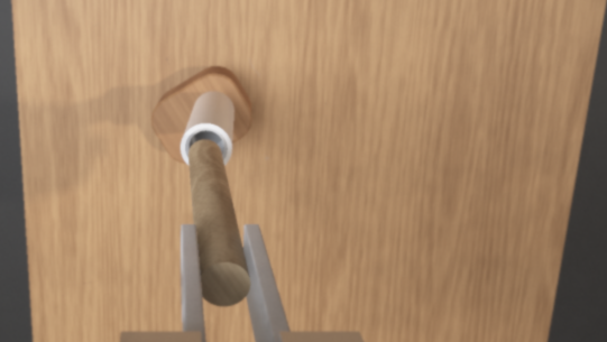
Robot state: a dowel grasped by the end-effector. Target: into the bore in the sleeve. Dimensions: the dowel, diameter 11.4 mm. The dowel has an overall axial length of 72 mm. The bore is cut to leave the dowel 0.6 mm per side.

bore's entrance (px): (206, 148)
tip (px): (204, 155)
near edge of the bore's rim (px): (209, 131)
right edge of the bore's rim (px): (223, 152)
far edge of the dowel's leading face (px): (201, 170)
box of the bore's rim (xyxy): [188, 131, 223, 165]
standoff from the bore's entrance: 7.0 mm
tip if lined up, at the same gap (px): (204, 154)
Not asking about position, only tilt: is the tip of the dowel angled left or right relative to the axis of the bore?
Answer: left
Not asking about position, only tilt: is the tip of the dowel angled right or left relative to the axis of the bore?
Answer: left
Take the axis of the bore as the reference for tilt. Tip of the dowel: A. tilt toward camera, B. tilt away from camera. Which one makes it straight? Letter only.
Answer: B
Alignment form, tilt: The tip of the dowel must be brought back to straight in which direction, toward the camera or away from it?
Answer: The tip must be brought back 3° away from the camera.
